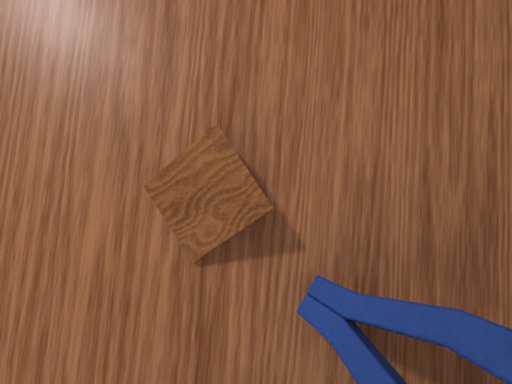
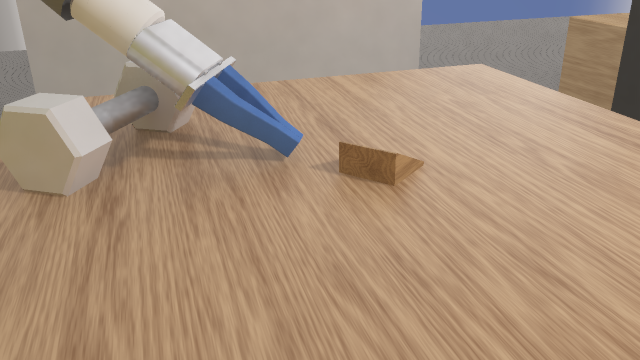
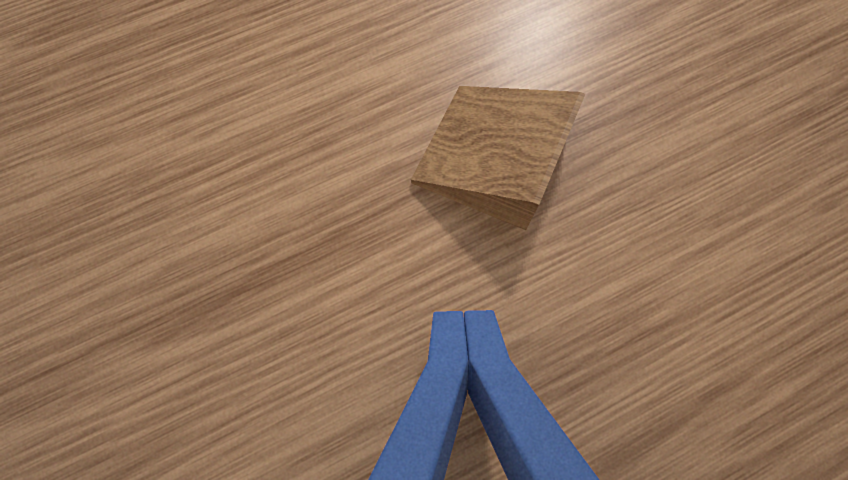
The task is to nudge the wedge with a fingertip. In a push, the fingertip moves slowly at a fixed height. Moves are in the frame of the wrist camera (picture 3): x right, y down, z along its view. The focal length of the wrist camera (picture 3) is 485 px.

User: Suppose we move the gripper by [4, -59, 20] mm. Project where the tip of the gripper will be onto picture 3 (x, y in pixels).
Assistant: [470, 157]

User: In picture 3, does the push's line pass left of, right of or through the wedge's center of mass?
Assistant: Left of it

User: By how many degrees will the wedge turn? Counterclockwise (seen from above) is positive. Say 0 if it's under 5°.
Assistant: -15

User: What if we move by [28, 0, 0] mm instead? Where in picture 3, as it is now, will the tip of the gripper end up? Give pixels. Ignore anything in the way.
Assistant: [550, 329]

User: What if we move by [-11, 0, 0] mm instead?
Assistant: [428, 329]
